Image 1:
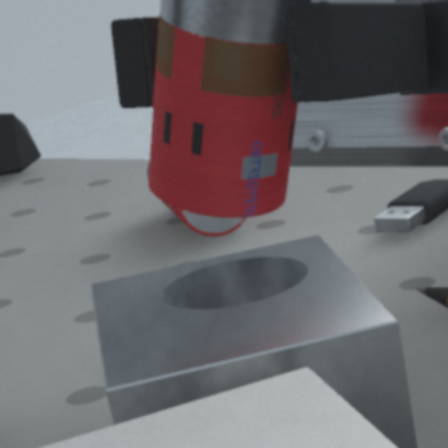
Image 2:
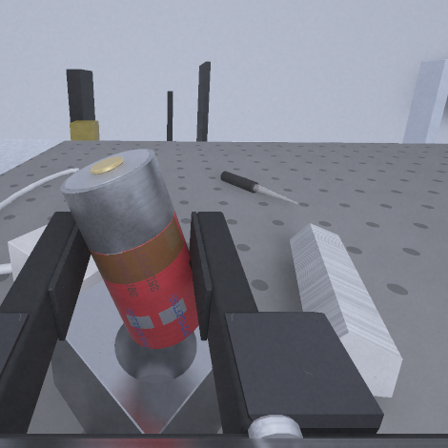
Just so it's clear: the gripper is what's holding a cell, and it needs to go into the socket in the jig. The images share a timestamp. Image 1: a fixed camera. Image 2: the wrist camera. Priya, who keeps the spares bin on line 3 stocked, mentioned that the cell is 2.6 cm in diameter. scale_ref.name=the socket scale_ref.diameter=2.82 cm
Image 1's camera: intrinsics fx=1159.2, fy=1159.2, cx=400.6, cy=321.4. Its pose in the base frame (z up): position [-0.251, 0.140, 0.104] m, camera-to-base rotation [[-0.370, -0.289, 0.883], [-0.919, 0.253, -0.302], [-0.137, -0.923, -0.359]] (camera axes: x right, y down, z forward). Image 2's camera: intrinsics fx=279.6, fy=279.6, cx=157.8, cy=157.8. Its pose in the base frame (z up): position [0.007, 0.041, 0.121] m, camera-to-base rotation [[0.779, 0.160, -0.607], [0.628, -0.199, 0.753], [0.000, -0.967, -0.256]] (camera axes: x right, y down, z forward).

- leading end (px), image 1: [217, 190]
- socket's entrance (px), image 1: [235, 281]
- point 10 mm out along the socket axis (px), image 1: [225, 231]
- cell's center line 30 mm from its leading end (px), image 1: [232, 35]
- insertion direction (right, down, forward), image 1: [0.14, 0.92, 0.36]
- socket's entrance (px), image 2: [155, 340]
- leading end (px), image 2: [165, 309]
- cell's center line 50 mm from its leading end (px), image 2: [107, 167]
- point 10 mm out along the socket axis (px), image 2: [155, 317]
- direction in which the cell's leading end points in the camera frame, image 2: [0.32, 0.91, 0.28]
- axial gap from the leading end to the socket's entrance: 16.8 mm
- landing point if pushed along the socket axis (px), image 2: [165, 351]
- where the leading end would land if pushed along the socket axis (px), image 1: [234, 273]
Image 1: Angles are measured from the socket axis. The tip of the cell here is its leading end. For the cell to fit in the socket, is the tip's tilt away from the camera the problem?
Yes
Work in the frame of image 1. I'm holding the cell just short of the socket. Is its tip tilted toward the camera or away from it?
Away from the camera.
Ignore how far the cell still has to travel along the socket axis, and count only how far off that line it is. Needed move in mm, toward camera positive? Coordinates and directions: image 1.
5.1 mm
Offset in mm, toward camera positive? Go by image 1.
-5.1 mm
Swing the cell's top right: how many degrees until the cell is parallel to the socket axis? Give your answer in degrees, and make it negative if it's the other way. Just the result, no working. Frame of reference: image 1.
-16
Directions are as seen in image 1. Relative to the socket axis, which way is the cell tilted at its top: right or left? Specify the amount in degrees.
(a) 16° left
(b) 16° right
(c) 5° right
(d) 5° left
b
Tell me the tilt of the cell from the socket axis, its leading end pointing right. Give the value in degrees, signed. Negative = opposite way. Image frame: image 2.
+18
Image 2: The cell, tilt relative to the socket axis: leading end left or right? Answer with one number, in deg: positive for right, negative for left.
+18
